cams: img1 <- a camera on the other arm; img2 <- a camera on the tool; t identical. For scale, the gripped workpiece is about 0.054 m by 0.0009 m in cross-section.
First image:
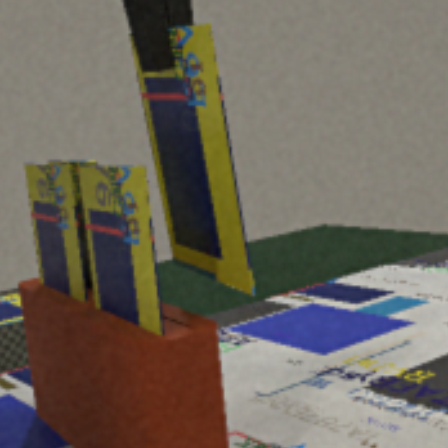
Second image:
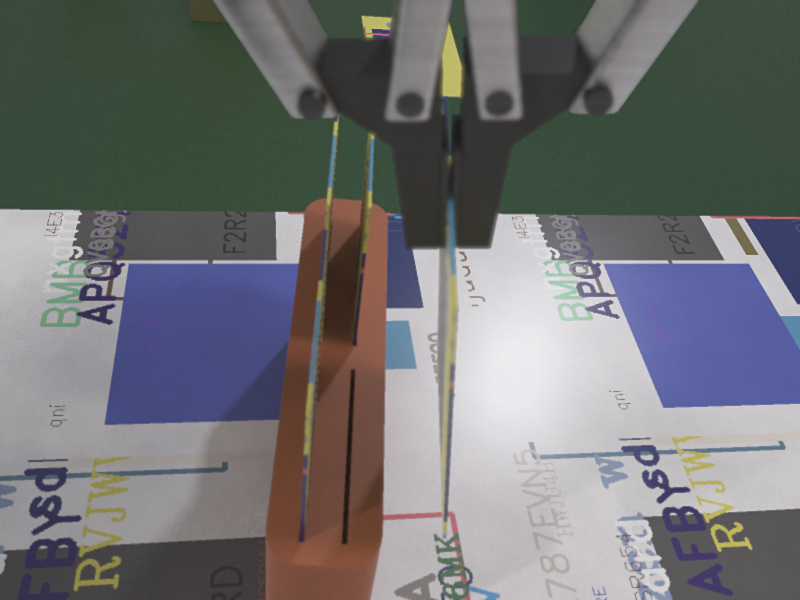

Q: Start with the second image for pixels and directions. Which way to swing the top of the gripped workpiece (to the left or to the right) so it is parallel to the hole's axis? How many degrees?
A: right, 6.8 degrees

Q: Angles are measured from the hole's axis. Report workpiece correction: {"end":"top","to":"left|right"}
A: {"end":"top","to":"right"}

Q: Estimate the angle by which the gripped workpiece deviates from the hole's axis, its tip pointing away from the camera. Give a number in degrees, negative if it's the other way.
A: +5.7

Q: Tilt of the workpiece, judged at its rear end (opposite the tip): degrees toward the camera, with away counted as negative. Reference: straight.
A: 5.7°

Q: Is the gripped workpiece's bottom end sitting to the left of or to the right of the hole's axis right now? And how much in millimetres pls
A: right, 23 mm

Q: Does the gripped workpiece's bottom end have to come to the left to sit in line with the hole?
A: yes

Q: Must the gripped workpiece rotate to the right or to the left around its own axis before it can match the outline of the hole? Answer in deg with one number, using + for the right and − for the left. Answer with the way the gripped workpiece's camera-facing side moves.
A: 0.0

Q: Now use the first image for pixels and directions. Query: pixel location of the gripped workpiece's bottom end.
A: [211, 278]

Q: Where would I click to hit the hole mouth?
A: [154, 313]

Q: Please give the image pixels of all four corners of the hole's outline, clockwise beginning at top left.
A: [121, 301], [124, 300], [193, 327], [189, 328]

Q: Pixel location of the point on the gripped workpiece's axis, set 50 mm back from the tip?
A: [186, 139]

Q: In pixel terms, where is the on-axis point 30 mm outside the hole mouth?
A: [144, 226]

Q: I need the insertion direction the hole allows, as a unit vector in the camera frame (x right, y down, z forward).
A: [0.10, 0.98, 0.16]

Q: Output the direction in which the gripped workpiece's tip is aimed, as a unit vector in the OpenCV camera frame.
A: [0.18, 0.94, 0.29]

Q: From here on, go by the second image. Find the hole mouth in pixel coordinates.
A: [349, 449]

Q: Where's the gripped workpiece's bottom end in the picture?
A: [441, 439]

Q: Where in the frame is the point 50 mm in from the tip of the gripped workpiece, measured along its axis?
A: [445, 316]

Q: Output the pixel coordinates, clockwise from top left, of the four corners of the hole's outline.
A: [350, 371], [355, 371], [347, 540], [341, 540]

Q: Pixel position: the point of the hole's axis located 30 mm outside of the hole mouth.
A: [357, 376]

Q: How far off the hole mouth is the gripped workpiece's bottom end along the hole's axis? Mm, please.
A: 8 mm

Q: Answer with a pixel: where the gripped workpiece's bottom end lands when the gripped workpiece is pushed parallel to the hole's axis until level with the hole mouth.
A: [436, 456]

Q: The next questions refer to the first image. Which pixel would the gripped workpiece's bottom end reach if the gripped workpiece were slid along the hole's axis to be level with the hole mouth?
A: [213, 300]
